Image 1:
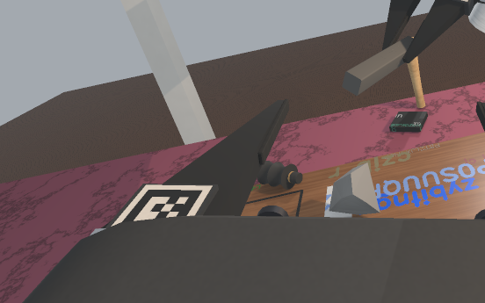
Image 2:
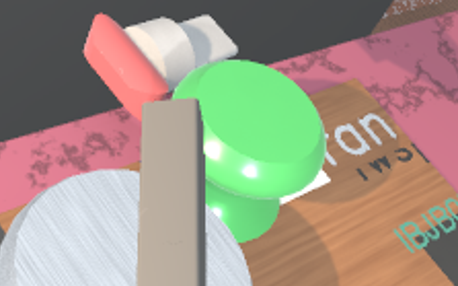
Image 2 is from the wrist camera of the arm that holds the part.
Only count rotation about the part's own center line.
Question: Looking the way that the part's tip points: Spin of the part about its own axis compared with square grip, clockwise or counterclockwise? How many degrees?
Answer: Counterclockwise, 9.3°
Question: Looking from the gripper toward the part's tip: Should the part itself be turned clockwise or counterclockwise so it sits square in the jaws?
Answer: Clockwise
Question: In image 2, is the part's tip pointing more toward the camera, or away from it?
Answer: Away
